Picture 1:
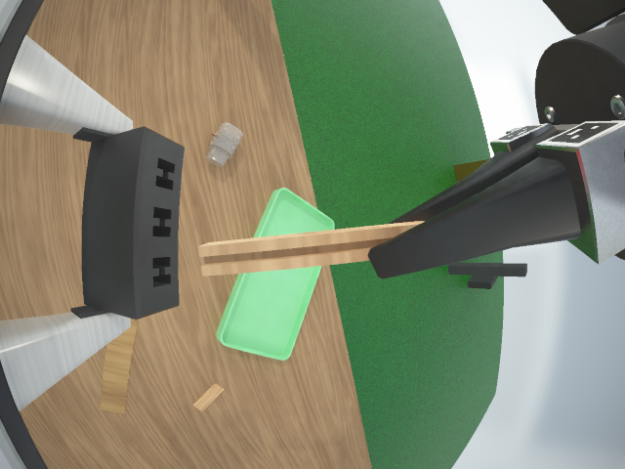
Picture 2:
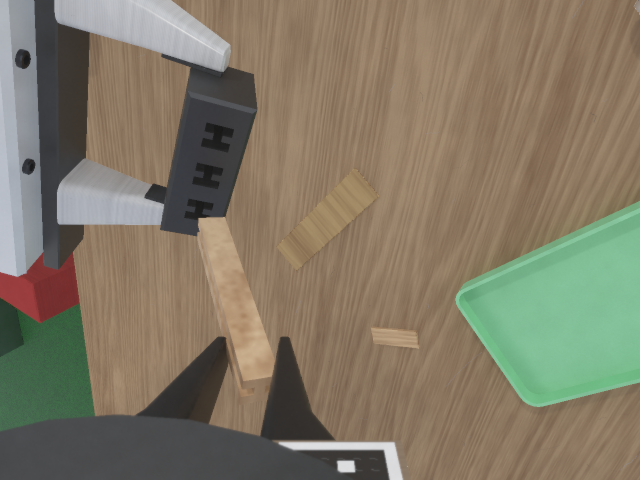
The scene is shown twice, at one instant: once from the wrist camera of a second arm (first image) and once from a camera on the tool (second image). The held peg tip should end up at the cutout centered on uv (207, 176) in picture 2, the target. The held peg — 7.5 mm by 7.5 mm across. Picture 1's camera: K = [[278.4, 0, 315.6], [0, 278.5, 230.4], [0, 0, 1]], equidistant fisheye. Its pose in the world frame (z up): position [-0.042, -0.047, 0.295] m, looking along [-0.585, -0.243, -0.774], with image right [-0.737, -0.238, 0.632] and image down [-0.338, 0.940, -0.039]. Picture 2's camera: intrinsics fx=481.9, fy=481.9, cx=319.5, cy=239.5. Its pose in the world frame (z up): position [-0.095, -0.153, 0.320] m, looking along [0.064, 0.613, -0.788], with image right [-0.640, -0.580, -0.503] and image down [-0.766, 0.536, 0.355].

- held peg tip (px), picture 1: [205, 258]
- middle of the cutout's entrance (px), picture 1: [162, 222]
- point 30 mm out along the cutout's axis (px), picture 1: [263, 222]
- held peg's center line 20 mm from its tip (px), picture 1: [279, 251]
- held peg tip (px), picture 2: [211, 228]
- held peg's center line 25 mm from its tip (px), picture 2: [227, 283]
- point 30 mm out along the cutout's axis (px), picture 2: [204, 242]
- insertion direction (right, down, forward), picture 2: [-0.14, -0.65, 0.74]
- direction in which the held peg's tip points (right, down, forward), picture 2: [-0.34, -0.58, 0.74]
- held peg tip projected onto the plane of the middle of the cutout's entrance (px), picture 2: [212, 202]
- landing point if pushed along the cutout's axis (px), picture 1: [169, 256]
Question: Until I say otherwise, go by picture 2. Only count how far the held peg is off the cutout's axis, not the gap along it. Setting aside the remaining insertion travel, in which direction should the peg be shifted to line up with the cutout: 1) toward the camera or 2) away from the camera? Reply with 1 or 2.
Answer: 1
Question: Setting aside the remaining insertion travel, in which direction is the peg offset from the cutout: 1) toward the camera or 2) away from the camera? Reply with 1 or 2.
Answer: 2
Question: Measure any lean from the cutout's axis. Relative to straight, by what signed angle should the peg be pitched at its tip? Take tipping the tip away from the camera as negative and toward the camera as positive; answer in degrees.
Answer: +5°
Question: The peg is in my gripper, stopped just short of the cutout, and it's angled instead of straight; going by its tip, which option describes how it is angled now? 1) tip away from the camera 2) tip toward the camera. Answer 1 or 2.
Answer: 1
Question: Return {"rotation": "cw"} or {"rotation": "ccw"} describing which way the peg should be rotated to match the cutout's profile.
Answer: {"rotation": "cw"}
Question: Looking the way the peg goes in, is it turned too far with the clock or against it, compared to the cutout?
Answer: Against it
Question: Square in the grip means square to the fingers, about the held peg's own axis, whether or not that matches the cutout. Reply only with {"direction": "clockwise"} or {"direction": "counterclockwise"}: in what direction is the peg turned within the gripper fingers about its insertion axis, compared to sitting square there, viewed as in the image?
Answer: {"direction": "clockwise"}
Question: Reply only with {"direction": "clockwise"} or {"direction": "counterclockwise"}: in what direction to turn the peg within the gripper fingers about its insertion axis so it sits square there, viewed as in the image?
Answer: {"direction": "counterclockwise"}
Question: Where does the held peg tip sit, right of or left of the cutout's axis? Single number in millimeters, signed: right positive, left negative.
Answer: 2
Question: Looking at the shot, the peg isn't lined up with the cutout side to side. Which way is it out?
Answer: Right
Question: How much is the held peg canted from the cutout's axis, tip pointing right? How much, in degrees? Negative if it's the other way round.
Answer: -11
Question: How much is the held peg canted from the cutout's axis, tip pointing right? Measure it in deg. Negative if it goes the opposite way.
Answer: -11
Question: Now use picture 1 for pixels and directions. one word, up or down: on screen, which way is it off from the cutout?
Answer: down
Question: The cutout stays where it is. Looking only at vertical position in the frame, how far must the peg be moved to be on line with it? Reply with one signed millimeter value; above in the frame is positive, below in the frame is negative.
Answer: +9 mm
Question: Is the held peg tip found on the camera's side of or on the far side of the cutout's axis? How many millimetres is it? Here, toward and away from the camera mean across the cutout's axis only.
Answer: 3 mm to the far side
